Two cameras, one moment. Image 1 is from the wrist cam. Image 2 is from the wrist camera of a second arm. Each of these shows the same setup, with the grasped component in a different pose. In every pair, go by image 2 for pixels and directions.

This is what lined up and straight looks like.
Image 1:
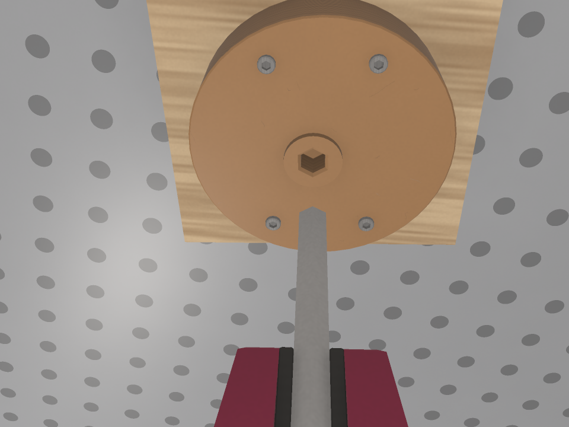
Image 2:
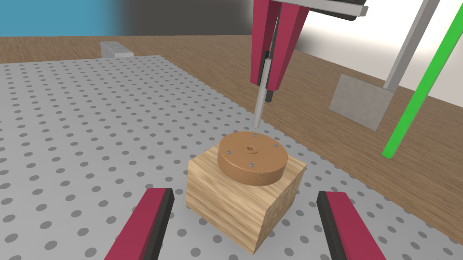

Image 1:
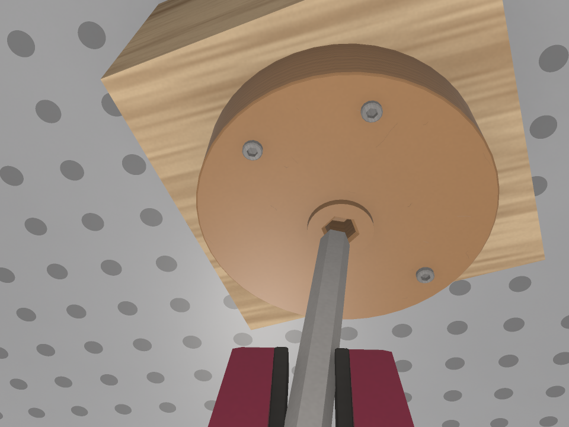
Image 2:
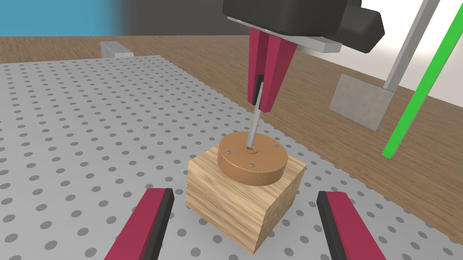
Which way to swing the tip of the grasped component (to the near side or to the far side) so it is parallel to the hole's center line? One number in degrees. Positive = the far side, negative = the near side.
10.4
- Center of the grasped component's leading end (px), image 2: (249, 146)
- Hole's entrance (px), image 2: (250, 148)

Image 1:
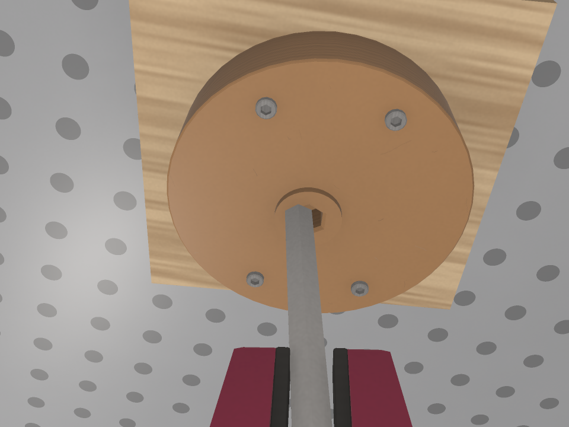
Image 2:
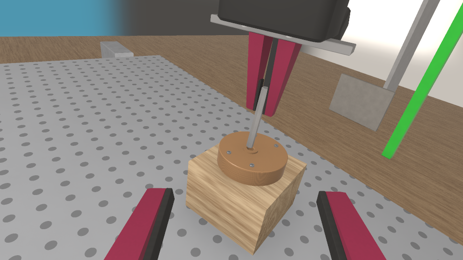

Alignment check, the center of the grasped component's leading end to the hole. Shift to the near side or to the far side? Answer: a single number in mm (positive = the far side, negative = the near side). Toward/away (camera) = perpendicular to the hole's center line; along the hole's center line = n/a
-2.1

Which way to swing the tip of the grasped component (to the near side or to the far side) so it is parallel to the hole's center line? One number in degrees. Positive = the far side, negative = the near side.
-2.2
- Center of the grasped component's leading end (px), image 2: (249, 146)
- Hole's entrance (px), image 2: (250, 148)

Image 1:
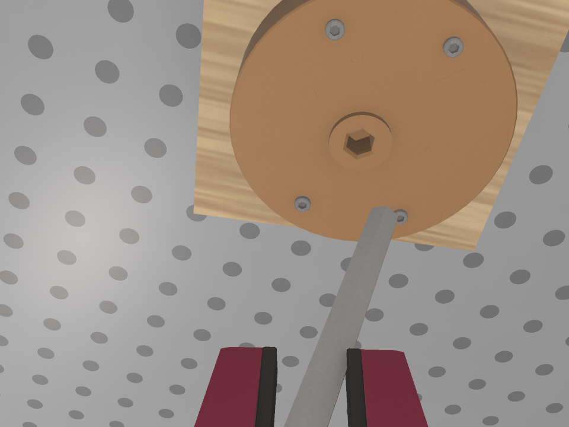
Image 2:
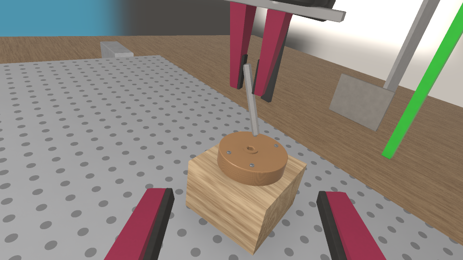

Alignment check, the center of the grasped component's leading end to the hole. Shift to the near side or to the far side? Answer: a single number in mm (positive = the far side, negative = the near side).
7.2

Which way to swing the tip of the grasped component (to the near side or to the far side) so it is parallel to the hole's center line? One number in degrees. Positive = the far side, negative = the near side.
2.7
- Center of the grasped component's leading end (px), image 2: (255, 134)
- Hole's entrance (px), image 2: (250, 148)
